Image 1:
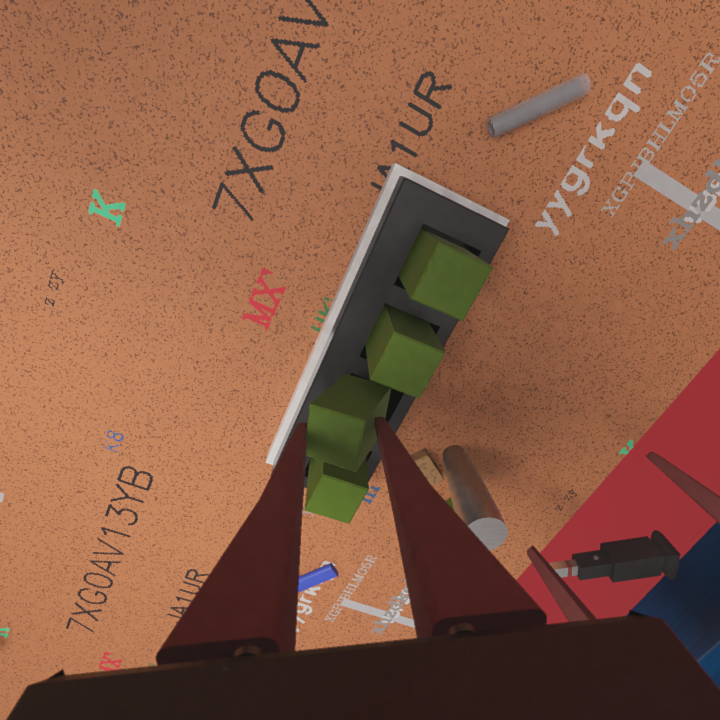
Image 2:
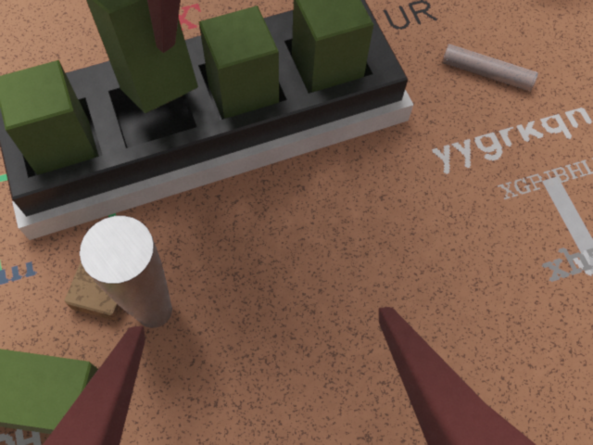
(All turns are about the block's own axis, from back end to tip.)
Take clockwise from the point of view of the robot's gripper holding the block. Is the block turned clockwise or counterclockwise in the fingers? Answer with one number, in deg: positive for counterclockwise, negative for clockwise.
-13

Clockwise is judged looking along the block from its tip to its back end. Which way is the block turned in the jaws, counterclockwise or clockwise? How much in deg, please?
13° counterclockwise

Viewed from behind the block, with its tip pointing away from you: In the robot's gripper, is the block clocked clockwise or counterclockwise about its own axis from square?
clockwise

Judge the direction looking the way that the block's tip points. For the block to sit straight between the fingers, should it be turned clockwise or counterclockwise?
counterclockwise

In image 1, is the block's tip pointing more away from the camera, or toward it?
away
